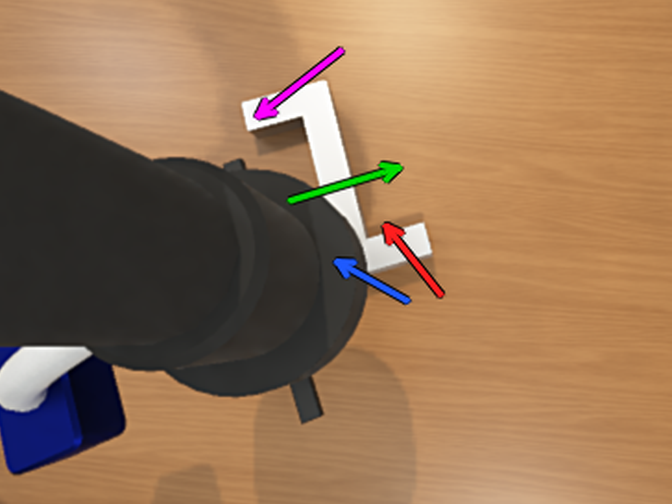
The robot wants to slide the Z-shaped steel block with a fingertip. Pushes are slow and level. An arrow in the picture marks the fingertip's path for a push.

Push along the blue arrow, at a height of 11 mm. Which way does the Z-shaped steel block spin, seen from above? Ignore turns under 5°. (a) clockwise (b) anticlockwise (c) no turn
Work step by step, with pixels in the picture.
The push goes from [407, 300] to [337, 261].
In the picture, it goes mostly left.
The center of mass is at [336, 179].
The push's line passes below the center of mass.
Pushing left, below the center of mass, turns it clockwise.
Answer: a
